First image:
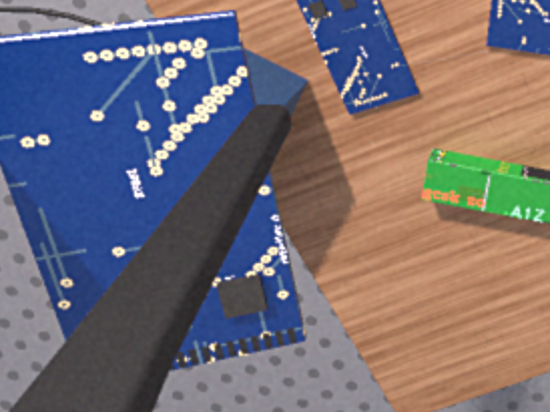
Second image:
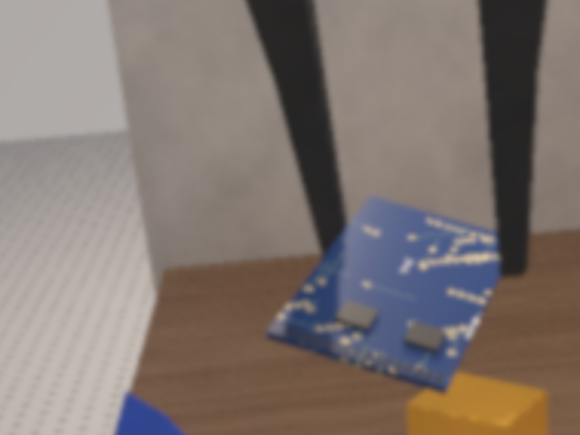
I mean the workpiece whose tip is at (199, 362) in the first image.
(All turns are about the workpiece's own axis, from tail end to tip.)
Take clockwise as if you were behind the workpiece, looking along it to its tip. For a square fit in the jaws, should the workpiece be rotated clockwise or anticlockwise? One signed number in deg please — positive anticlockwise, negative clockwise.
-16
